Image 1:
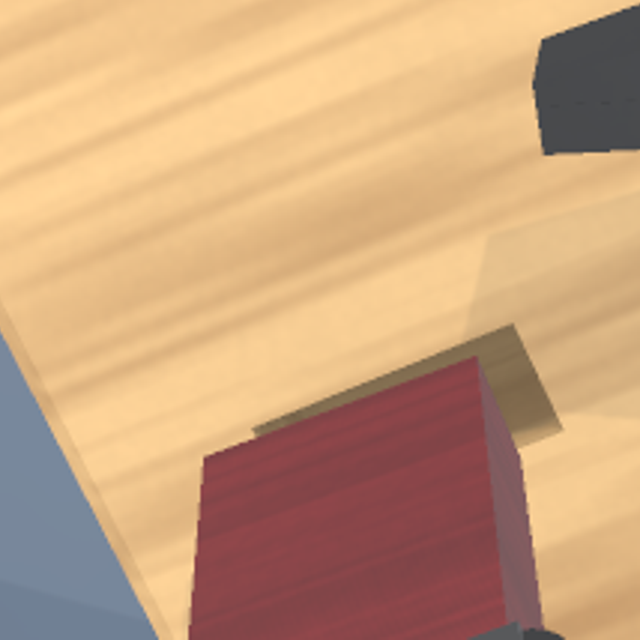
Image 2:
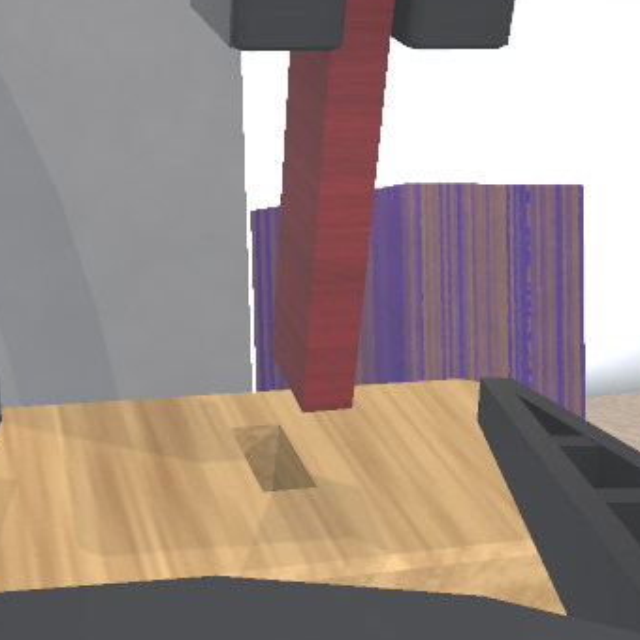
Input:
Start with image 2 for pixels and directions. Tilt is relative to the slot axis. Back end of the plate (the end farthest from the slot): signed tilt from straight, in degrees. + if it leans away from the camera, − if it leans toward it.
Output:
-3°
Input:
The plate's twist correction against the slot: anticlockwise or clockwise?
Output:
The twist correction is anticlockwise.
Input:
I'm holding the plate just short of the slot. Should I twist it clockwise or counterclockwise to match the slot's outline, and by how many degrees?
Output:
Counterclockwise, 3 degrees.
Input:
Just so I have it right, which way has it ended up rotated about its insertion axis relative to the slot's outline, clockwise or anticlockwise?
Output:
Clockwise
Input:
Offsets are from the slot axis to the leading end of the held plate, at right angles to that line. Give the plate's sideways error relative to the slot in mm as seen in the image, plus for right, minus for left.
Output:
+4 mm
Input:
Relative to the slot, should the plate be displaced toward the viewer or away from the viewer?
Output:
Toward the viewer
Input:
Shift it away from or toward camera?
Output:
Toward
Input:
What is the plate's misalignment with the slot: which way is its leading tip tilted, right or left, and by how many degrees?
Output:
Right, 2 degrees
